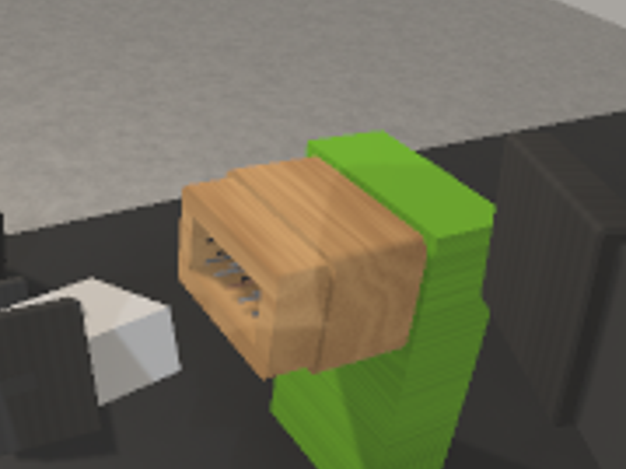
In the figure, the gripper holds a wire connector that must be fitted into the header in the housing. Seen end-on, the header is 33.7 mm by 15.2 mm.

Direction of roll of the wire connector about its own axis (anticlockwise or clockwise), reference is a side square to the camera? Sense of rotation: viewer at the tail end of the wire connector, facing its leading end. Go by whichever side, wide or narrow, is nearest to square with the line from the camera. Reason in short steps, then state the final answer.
Across its leading end, its midline runs from (128, 291) to (140, 350)
Square to the camera, that would run from (122, 291) to (146, 351)
So it's rolled about 23° clockwise
Answer: clockwise
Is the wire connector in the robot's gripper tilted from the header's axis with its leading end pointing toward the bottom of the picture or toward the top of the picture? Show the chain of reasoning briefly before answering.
Leading end at (134, 321)
10 mm back along its center line: (96, 336)
If it were straight, that would be at (92, 330)
The difference has a component of 6.1 px toward the bottom of the picture
At about 4.58 px/mm, that's 6.1 / 4.58 = 1.3 mm
Its tail end leans asin(1.3 / 10) = 7° that way, so its leading end points toward the top of the picture
Answer: up
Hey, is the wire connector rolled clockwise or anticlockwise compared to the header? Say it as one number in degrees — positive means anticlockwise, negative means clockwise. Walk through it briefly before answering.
Across its leading end, its midline runs from (128, 291) to (140, 350)
Matched to the header, that would run from (134, 294) to (134, 346)
So it's rolled about 18° anticlockwise
Answer: 18
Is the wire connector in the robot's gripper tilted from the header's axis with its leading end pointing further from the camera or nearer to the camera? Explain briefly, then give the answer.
If it were straight, the wire connector would be seen about 71° from end-on
It's seen about 64° from end-on
Its tail end leans 71 - 64 = 7° nearer to the camera, so its leading end points further from the camera
Answer: further
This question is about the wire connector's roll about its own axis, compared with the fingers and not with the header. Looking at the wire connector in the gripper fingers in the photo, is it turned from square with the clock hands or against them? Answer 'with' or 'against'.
with
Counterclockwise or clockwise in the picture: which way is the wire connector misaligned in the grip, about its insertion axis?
clockwise
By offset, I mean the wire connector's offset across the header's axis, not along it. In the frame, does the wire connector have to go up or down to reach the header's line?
It has to go up in the frame.
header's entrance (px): (222, 278)
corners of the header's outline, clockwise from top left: (192, 216), (261, 288), (254, 345), (189, 269)
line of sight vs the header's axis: 65 deg
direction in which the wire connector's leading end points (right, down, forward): [0.80, -0.29, 0.52]
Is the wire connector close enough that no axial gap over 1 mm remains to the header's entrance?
no
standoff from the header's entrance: 23.3 mm
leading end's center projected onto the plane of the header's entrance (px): (226, 300)
